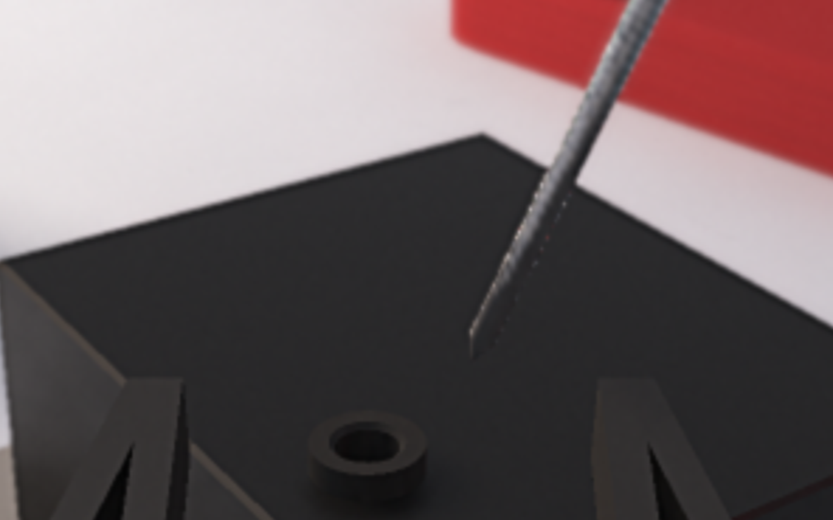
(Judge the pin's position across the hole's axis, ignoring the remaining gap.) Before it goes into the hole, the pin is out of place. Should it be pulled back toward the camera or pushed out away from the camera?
Pushed out
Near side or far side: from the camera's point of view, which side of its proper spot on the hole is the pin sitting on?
Near side
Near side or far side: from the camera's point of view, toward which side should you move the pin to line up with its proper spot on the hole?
Far side
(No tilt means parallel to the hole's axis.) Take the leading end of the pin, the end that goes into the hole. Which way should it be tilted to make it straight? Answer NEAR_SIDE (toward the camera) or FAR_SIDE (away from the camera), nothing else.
NEAR_SIDE
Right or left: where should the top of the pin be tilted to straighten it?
left
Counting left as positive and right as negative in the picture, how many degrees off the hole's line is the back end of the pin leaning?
-14°
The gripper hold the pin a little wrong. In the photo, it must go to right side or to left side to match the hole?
Left side
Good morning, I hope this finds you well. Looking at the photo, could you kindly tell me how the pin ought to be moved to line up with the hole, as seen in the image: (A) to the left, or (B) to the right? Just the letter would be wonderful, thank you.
A
